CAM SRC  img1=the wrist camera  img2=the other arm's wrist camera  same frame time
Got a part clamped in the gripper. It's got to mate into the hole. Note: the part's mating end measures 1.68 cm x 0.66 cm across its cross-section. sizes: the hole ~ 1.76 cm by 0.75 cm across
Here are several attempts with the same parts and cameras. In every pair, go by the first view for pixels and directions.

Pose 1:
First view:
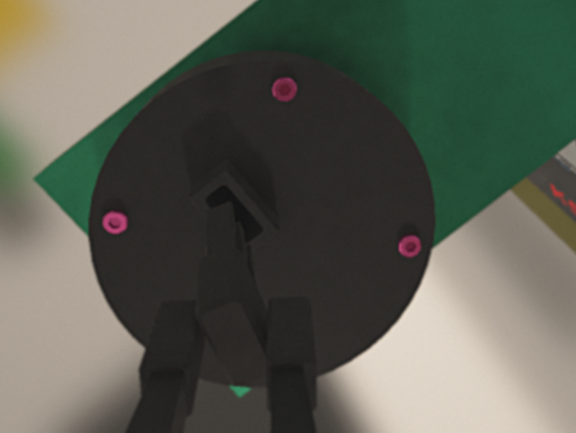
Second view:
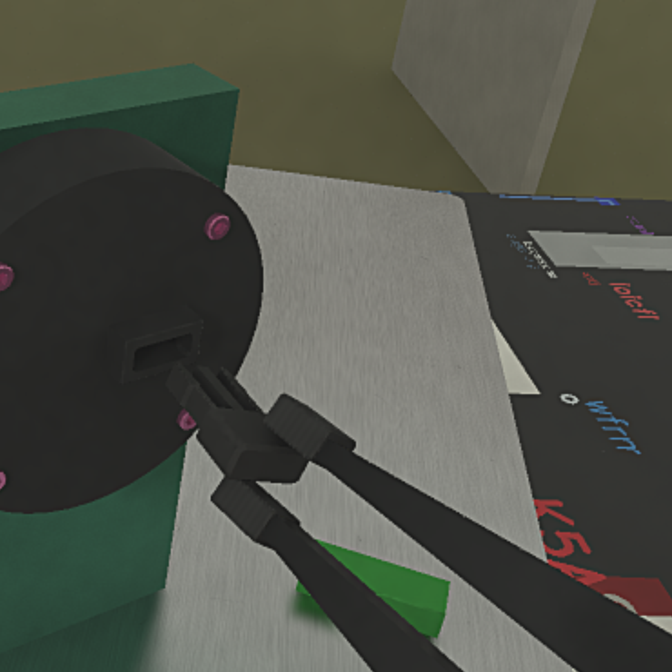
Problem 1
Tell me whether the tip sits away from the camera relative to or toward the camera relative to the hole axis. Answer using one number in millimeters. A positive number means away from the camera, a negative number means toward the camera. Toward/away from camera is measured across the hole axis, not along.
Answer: -1

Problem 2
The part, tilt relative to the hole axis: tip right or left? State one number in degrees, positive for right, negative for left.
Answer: -5

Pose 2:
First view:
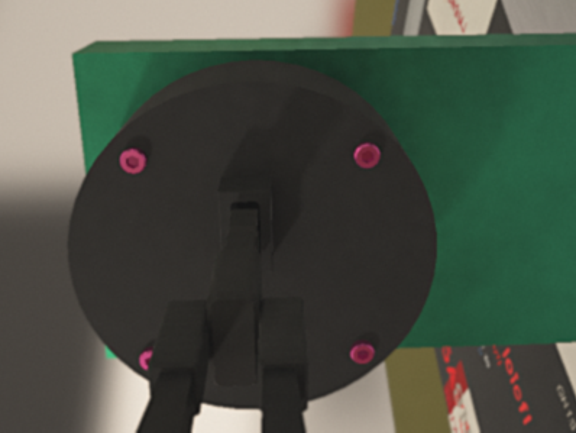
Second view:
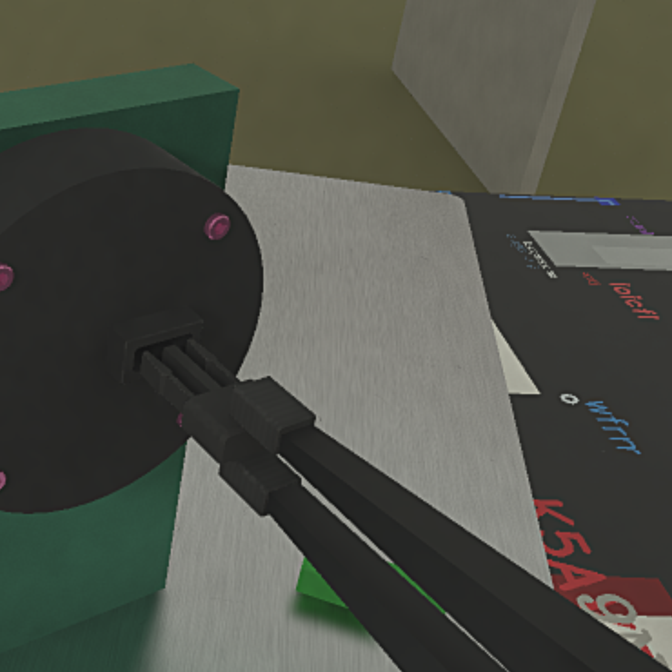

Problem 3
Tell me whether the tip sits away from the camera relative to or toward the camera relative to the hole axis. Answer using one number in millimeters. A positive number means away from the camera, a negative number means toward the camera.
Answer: 0

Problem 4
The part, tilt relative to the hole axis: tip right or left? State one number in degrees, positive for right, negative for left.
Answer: 0

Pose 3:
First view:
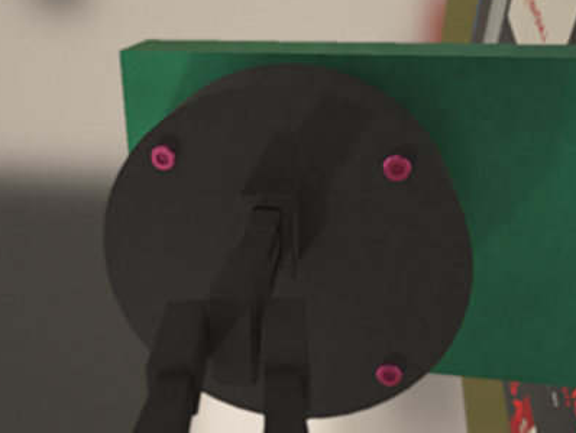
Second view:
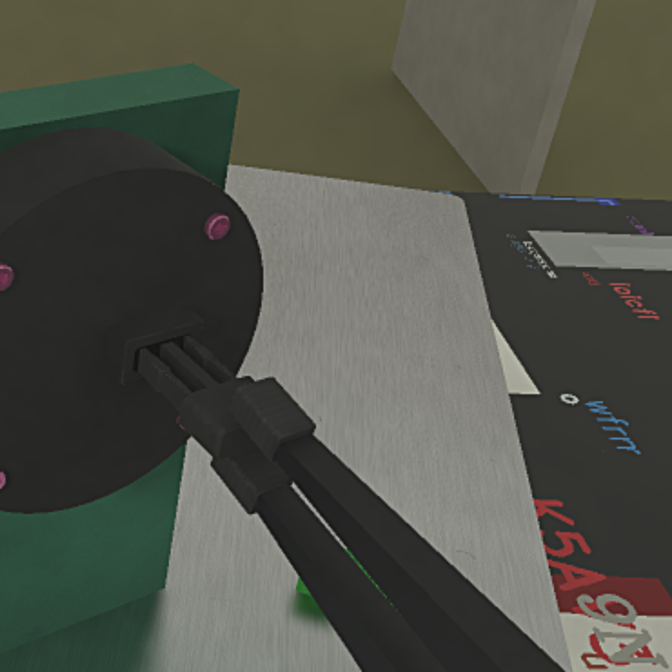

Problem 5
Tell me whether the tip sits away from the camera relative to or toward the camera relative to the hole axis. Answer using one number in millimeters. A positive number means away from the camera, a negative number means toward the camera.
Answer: 0

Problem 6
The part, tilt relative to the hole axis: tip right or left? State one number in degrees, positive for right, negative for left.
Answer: 0

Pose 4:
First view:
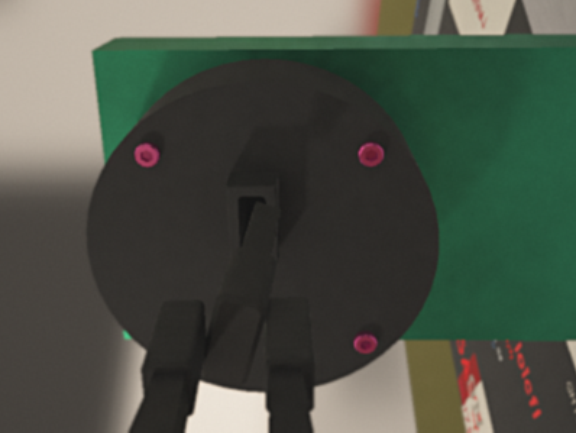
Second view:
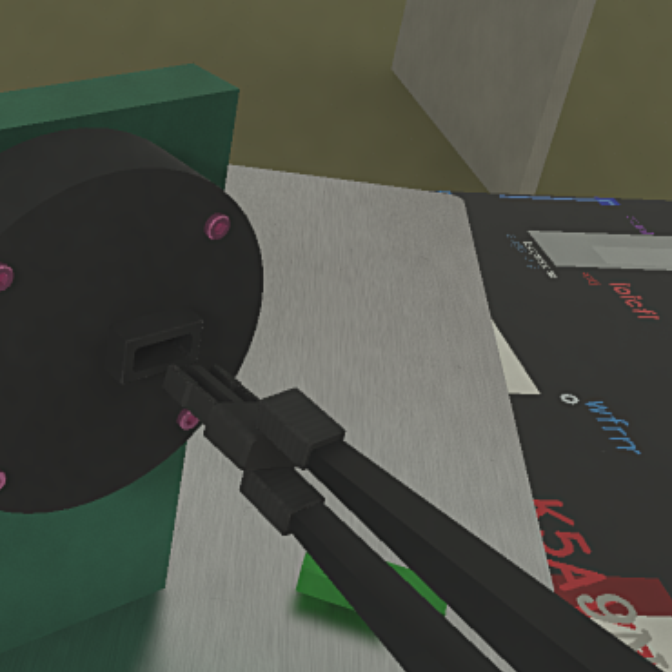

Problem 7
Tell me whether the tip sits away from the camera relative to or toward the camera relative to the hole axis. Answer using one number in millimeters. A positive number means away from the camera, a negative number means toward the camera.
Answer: -4

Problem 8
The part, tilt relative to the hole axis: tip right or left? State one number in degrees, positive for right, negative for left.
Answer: +4

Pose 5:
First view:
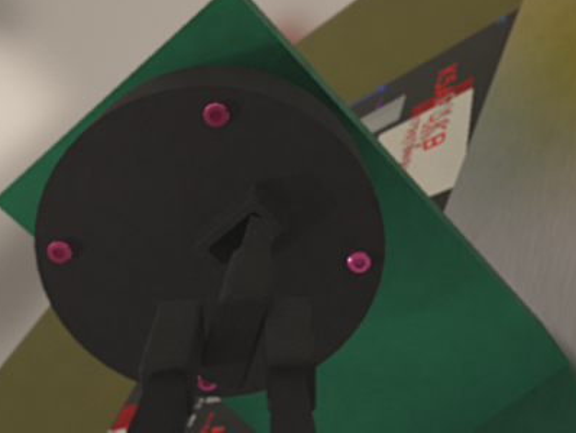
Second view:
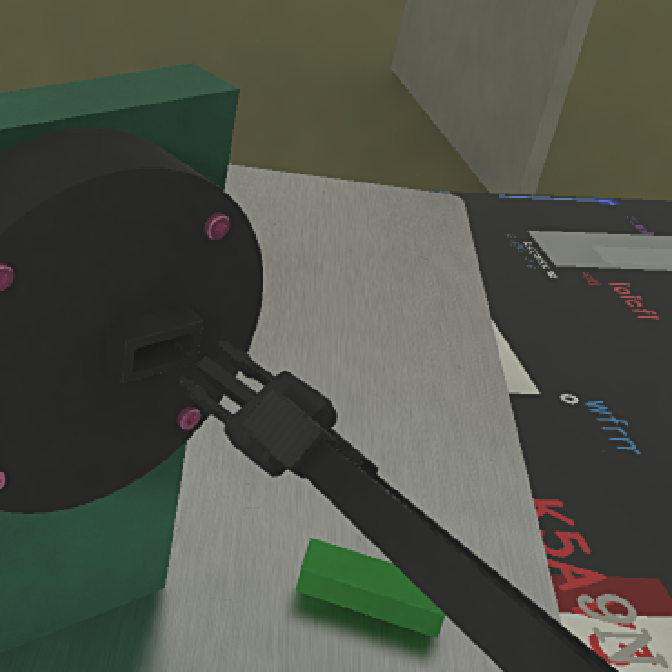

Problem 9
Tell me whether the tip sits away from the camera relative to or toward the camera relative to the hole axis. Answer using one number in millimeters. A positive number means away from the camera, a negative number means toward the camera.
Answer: -4

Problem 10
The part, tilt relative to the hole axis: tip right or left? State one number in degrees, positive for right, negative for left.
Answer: +5

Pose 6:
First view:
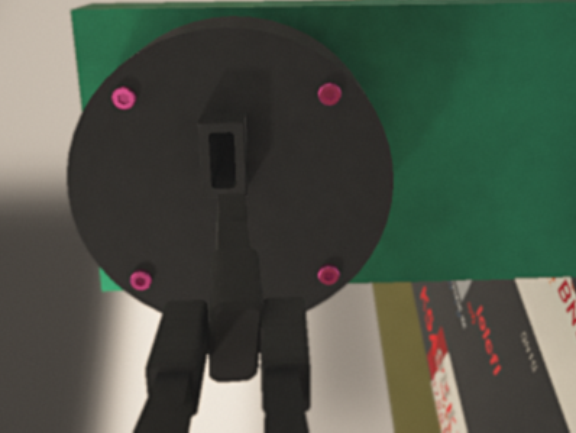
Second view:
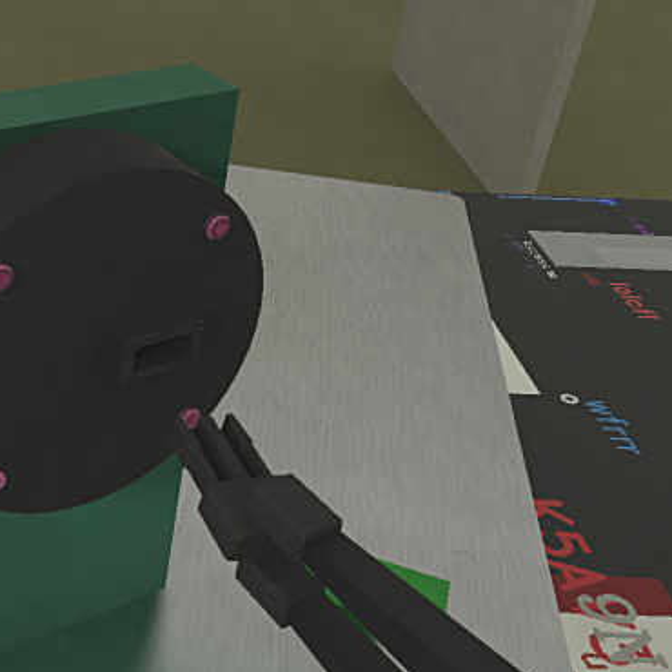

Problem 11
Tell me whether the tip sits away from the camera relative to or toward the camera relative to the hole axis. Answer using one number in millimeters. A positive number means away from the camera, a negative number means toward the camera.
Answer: +4

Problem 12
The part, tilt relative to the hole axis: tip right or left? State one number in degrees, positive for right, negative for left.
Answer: -8
